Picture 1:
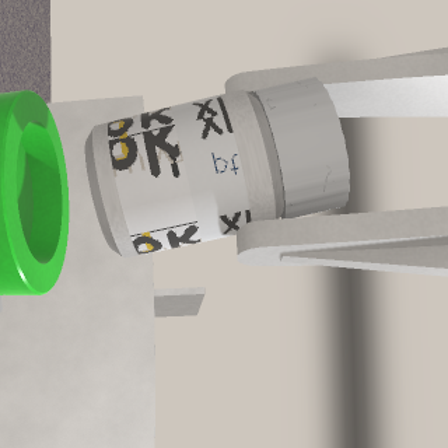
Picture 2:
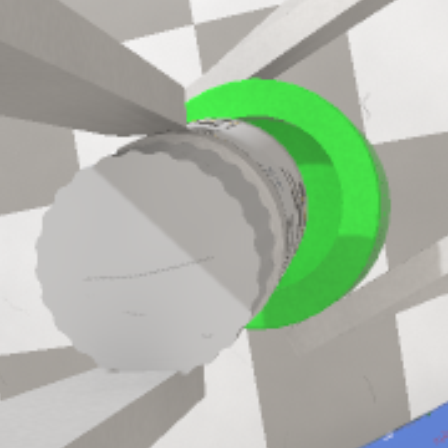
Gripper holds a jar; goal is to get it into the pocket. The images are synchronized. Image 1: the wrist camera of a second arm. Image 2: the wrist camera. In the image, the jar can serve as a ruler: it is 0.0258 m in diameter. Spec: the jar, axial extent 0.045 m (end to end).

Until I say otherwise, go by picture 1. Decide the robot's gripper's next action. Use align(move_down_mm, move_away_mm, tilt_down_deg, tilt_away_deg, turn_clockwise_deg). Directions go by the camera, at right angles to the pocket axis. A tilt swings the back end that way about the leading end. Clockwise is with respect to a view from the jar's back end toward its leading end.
align(-1.1, -2.5, 9, -3, 0)
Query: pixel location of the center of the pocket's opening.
(41, 191)
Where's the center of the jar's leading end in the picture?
(101, 193)
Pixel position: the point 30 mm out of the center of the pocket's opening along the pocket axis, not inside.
(199, 181)
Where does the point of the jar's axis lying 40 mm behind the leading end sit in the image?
(305, 147)
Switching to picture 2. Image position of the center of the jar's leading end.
(221, 204)
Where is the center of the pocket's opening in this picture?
(254, 203)
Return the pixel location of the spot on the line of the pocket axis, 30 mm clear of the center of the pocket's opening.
(209, 199)
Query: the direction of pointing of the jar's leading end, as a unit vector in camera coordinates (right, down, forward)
[0.17, -0.23, 0.96]
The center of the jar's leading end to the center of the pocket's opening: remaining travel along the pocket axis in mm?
11.1 mm
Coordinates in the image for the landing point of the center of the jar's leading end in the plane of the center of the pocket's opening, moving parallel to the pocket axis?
(237, 206)
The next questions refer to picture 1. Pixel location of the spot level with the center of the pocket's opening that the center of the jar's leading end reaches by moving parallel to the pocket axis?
(46, 197)
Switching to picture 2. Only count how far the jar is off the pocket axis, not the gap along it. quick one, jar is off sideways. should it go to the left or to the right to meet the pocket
to the right
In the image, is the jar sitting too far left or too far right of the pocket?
Left
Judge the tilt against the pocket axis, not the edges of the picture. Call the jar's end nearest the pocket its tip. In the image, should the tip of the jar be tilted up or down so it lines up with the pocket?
down
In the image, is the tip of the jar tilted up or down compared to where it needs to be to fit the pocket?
up
